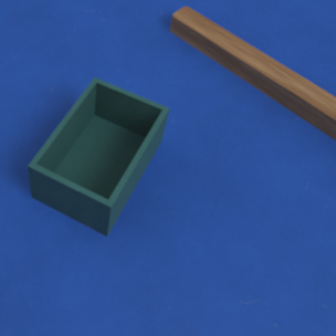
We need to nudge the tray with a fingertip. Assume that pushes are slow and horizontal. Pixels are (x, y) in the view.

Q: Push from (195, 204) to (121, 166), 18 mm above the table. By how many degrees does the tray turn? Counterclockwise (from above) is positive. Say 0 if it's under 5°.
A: 0
